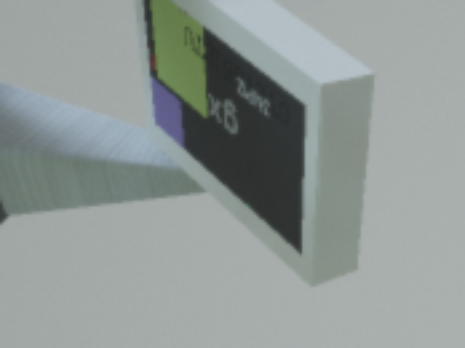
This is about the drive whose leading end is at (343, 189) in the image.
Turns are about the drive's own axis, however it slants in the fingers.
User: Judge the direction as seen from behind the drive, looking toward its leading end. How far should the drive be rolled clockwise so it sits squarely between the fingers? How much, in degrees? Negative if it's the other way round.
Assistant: 5

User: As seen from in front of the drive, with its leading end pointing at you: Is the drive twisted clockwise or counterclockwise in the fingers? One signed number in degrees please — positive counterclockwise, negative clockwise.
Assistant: -5
